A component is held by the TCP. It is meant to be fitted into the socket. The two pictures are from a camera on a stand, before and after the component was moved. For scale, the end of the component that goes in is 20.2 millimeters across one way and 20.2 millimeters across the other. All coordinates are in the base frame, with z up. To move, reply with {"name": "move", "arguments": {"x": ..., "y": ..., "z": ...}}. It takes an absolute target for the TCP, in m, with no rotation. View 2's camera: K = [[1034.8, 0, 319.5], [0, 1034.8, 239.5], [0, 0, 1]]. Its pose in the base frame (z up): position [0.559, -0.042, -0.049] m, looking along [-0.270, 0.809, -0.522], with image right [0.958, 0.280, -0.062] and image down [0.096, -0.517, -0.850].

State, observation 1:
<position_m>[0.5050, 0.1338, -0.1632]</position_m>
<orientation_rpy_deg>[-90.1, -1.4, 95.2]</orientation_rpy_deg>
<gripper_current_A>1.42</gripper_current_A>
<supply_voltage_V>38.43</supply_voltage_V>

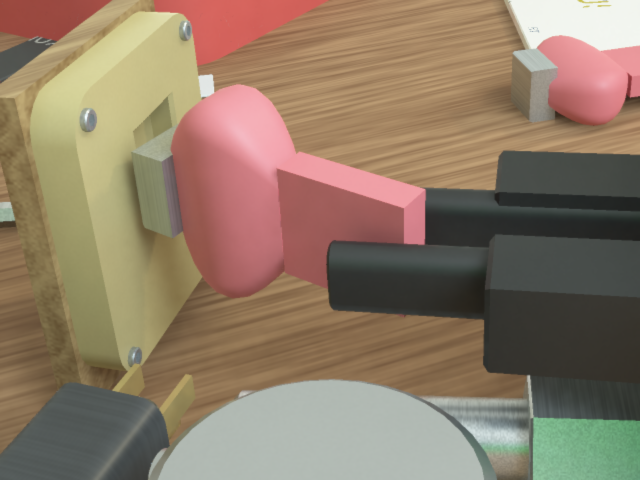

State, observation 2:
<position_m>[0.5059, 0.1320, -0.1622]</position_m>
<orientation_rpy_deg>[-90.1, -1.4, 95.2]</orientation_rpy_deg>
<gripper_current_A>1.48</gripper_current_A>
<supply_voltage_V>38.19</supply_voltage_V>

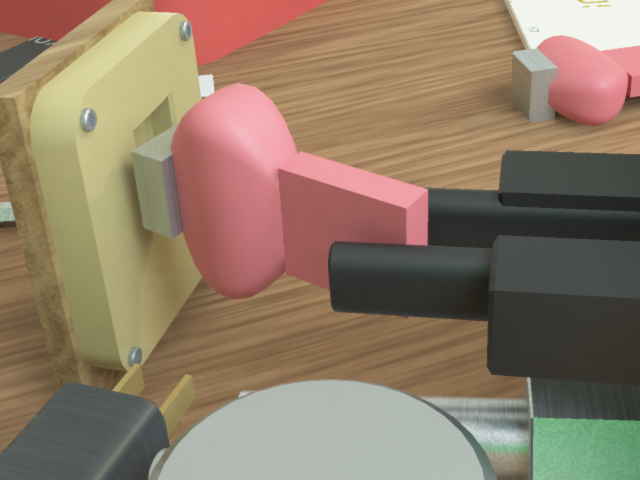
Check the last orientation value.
[-90.1, -1.4, 95.2]
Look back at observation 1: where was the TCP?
[0.5050, 0.1338, -0.1632]
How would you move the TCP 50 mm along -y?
{"name": "move", "arguments": {"x": 0.5059, "y": 0.0820, "z": -0.1622}}
